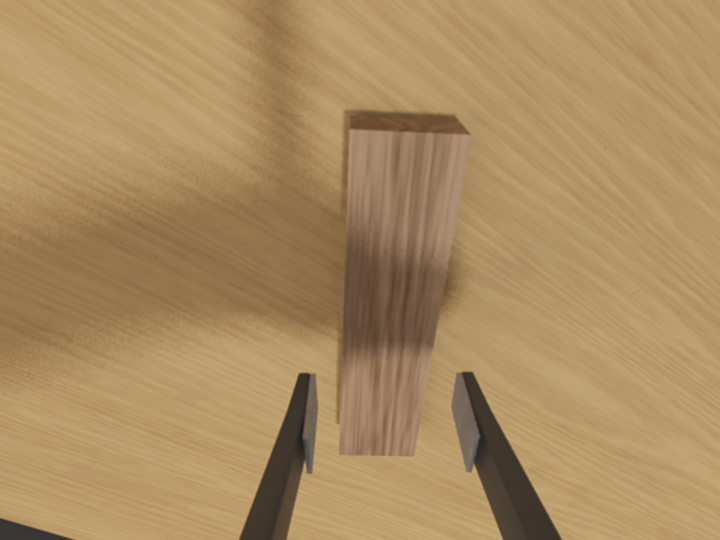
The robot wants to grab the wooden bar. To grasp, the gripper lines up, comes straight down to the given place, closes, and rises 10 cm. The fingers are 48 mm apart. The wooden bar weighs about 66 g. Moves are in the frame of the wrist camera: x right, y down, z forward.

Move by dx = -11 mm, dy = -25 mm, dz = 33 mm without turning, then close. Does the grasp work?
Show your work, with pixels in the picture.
Open fingertips: (299, 310) and (411, 310)
Their height above the table: 5 mm
Way in: a finger hits the wooden bar at (420, 313).
Answer: No
